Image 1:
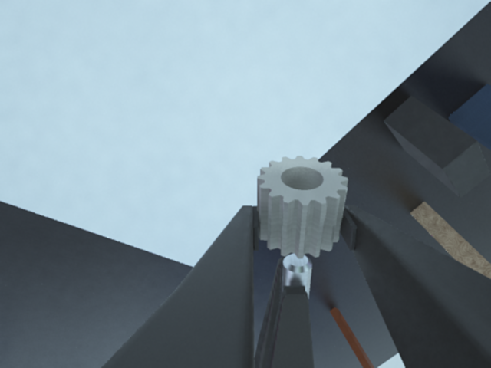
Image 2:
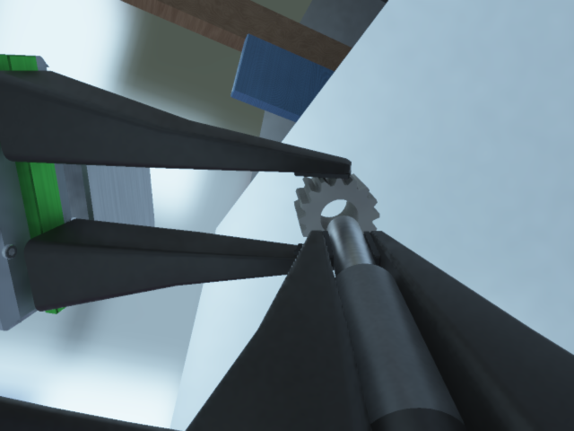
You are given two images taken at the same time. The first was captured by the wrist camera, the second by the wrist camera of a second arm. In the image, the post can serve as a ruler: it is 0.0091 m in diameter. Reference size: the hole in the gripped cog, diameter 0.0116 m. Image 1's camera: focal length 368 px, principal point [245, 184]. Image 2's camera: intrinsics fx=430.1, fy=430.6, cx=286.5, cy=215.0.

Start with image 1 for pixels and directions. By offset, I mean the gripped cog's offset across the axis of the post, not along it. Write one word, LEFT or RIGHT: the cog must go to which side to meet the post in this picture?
RIGHT
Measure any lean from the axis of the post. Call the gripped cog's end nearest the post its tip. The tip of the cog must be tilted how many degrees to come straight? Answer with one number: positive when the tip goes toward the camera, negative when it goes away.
+4.6°
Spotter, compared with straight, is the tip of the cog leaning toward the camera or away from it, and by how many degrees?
Away from the camera, 4.6°
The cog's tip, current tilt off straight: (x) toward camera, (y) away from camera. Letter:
y
